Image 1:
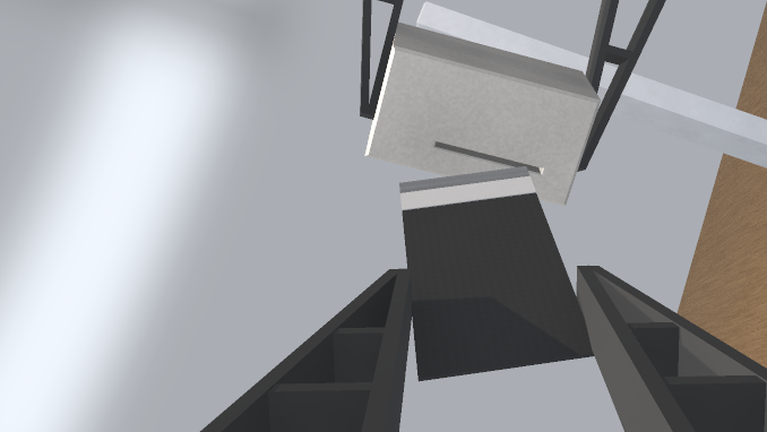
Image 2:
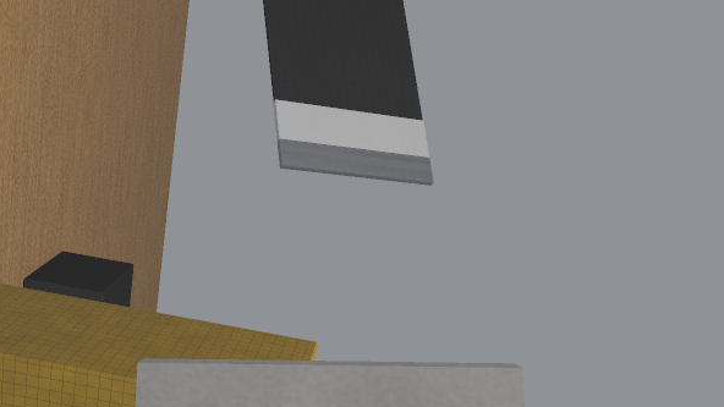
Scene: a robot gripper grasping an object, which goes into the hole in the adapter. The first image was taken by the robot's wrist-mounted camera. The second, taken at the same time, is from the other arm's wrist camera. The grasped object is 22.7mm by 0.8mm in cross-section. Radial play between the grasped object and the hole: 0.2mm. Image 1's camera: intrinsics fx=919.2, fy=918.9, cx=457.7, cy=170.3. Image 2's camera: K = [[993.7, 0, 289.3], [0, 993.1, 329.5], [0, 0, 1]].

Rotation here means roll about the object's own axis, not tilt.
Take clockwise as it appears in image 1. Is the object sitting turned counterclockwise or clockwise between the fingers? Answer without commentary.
Counterclockwise
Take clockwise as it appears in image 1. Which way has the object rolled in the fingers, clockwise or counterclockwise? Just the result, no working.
Counterclockwise
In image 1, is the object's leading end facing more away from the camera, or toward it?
Away
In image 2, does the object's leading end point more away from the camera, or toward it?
Toward
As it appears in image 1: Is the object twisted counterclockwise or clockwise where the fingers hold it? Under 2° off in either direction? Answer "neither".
Counterclockwise
